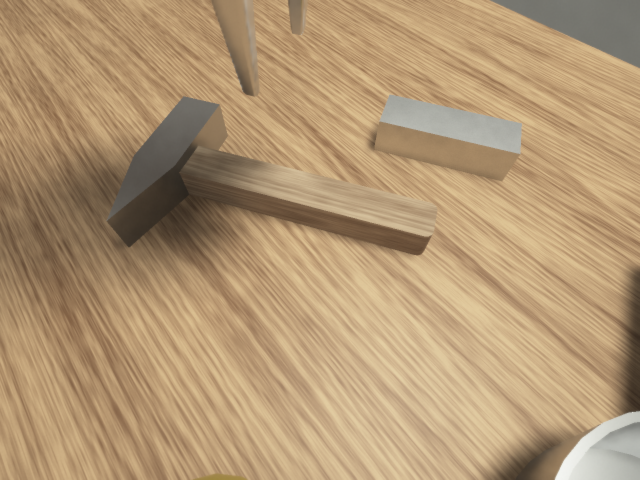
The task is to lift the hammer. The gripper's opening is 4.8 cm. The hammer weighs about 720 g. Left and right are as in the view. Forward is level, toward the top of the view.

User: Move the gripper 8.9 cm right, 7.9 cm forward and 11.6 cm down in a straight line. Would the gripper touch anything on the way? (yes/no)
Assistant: yes
